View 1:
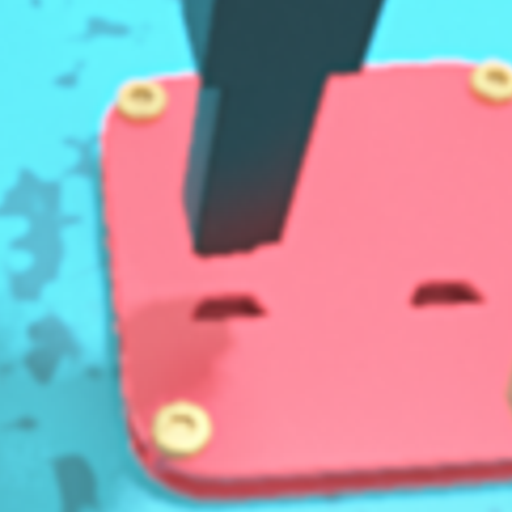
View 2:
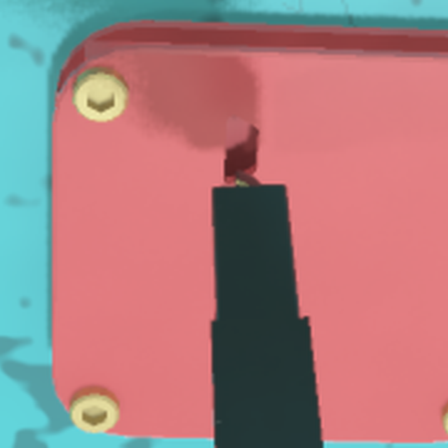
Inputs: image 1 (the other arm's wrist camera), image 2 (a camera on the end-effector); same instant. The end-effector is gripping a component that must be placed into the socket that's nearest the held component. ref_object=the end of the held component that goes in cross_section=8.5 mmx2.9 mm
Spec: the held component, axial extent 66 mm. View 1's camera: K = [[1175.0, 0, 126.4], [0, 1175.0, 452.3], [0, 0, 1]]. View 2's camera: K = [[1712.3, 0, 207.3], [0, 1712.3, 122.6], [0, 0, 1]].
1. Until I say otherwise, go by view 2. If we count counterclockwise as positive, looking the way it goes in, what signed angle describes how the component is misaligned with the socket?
4°
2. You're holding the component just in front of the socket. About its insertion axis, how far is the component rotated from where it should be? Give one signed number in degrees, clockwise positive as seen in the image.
-4°
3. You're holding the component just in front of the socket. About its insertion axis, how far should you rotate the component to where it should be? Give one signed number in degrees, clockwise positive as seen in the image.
+4°
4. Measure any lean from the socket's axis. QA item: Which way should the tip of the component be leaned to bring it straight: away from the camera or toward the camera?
The tip should be leaned 2° away from the camera.
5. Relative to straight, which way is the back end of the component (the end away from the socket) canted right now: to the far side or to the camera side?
Far side
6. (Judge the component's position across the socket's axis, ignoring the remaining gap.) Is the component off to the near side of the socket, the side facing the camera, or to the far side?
near
